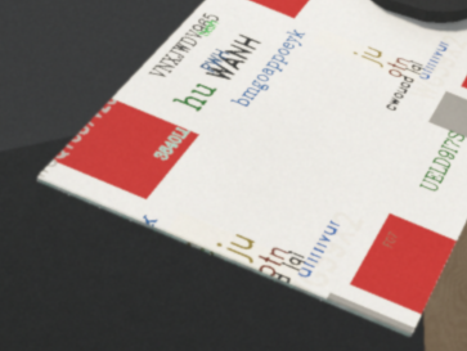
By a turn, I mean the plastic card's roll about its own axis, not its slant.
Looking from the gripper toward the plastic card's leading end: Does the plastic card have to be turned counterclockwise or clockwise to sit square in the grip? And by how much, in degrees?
5° clockwise
